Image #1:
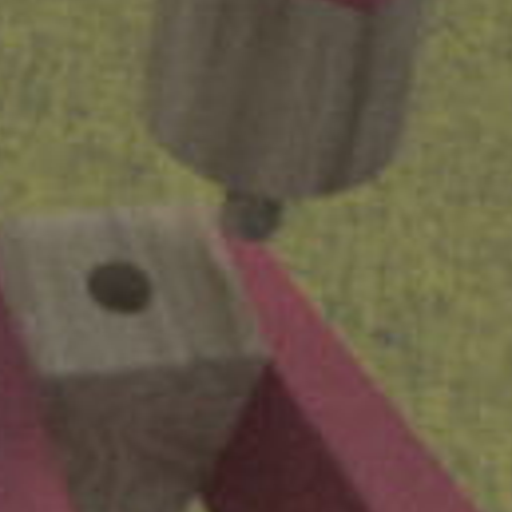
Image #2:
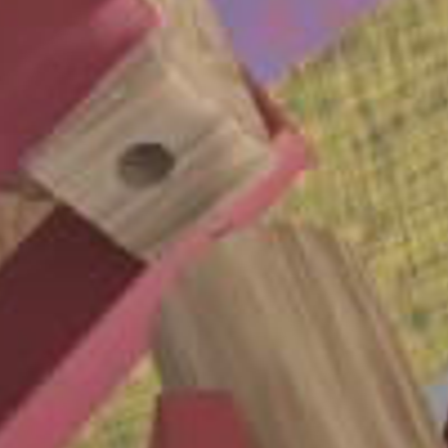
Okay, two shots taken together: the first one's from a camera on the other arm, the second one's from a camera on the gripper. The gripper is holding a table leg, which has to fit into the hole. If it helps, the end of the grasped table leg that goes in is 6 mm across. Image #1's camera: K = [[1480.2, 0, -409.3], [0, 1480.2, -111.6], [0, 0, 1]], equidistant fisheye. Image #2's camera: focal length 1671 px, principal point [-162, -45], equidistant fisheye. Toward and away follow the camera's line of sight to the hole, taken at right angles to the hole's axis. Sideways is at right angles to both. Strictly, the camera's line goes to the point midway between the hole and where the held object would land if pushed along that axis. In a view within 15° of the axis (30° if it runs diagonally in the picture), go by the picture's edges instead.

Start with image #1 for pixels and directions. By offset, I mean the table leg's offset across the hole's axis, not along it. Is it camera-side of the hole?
No.
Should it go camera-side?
Yes.
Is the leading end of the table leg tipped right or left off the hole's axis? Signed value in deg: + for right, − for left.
8
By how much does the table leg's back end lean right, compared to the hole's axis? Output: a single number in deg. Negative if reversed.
-8
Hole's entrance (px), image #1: [120, 287]
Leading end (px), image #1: [249, 222]
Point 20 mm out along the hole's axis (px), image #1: [177, 126]
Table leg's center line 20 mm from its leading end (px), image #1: [284, 45]
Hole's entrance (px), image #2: [145, 166]
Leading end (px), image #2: [232, 245]
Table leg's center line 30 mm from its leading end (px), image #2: [303, 419]
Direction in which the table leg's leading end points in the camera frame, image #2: [-0.03, -0.40, 0.92]
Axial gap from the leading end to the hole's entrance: 6 mm
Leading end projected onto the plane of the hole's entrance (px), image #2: [220, 211]
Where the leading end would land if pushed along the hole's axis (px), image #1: [231, 265]
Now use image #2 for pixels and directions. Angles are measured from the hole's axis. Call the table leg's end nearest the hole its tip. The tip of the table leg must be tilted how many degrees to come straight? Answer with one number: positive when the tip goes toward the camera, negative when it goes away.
+8°
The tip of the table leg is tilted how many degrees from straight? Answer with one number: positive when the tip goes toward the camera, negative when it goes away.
-8°
